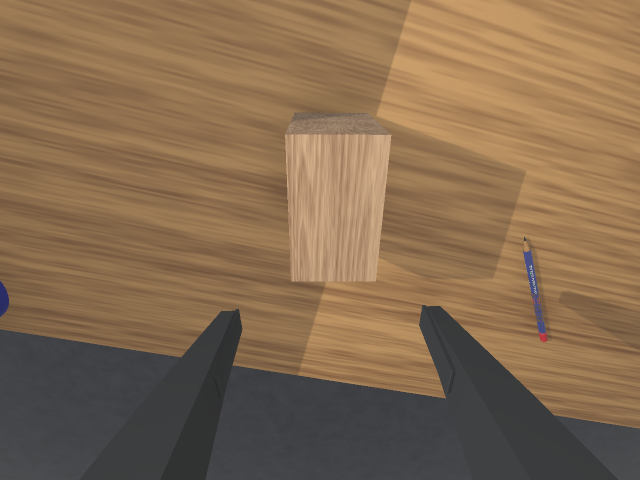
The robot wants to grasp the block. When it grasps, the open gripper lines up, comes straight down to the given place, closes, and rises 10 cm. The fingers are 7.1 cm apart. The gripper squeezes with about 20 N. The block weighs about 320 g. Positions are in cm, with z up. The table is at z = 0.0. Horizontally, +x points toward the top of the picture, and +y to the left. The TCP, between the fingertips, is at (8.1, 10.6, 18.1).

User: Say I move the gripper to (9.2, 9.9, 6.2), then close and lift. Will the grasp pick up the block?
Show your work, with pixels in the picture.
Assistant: Open fingertips: (283, 191) and (385, 189)
Their height above the table: 6.2 cm
Way in: clear.
The fingers overlap it by 3.1 cm from their tips.
Width at the pads: 5.8 cm
Once gripped, the pads press on it head-on.
Weight: about 320 g
Center of mass: (332, 190), 0.6 cm horizontally from the middle of where it's gripped
The pads can hold that.
Answer: Yes

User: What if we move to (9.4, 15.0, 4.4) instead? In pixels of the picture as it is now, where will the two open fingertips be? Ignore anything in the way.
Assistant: (217, 180) and (313, 178)

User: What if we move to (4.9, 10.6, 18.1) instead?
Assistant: (249, 375) and (409, 372)
